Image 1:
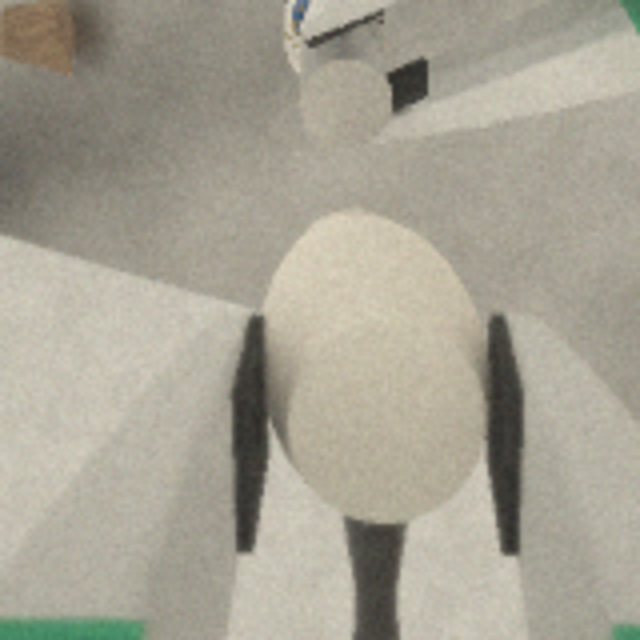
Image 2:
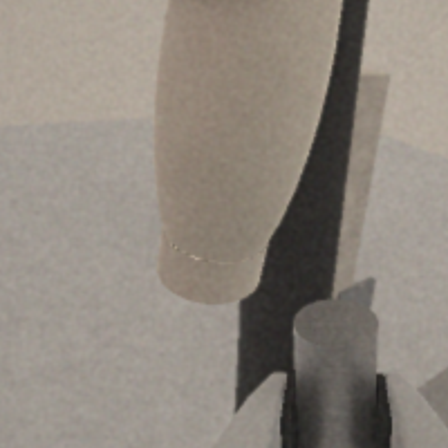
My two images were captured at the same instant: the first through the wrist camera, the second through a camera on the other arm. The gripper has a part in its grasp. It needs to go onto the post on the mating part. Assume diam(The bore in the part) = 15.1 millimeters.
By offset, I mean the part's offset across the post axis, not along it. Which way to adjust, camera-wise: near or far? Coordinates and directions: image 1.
Near.
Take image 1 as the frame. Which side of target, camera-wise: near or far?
Far.
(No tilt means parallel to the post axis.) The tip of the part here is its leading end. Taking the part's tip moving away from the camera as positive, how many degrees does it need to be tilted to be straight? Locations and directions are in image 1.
-16.0°
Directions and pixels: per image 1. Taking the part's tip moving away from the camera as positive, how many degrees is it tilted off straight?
16.0°
